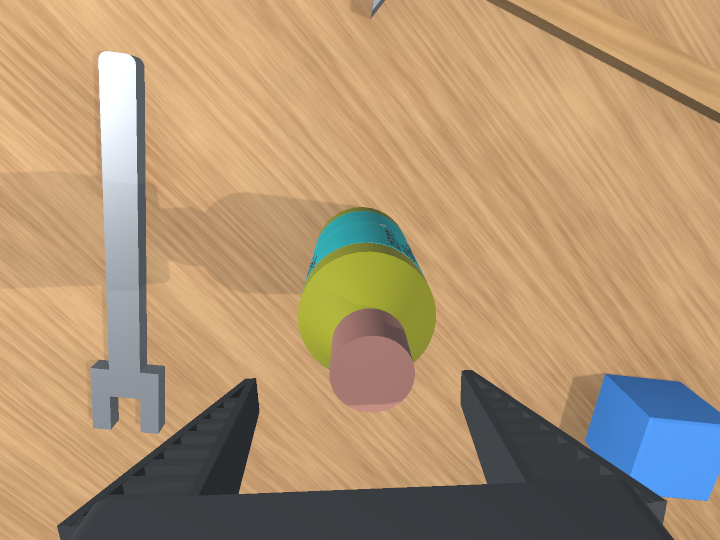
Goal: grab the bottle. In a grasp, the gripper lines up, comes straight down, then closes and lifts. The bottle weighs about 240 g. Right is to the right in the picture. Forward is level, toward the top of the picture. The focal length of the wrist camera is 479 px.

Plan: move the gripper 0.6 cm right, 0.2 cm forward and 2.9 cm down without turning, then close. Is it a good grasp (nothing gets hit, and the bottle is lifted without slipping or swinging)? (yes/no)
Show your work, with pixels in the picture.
Open fingertips: (287, 349) and (458, 342)
Their height above the table: 13.7 cm
Way in: clear.
The fingers overlap it by 2.3 cm from their tips.
Width at the pads: 2.7 cm
Once gripped, the pads press on it head-on.
Weight: about 240 g
Center of mass: (364, 284), 0.1 cm horizontally from the middle of where it's gripped
The pads can hold that.
Answer: yes
